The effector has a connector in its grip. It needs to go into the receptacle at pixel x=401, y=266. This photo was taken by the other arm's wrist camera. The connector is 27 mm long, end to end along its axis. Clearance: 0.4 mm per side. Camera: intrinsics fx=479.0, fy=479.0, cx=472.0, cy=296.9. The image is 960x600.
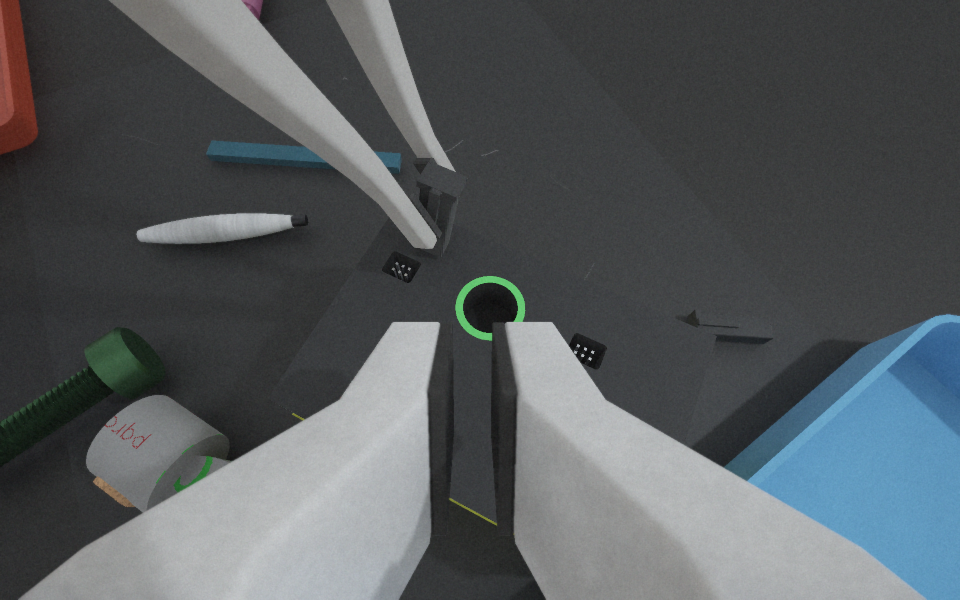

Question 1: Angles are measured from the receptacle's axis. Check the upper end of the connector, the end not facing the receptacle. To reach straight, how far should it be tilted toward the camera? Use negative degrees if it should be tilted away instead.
2°
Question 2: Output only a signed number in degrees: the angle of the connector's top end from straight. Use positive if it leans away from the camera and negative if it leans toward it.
2
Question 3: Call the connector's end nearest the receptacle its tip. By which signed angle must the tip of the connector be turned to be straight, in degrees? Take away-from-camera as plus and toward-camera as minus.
+2°
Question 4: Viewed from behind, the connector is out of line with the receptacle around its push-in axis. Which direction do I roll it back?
Clockwise
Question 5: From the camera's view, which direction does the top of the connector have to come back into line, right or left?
Left
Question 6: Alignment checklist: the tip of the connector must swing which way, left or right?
right
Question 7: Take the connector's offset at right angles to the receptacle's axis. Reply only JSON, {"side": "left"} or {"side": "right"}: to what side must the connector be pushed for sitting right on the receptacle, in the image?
{"side": "left"}
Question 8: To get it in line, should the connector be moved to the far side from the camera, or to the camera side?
To the camera side, 4.5 mm.
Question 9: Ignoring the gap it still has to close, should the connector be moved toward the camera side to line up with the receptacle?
Yes
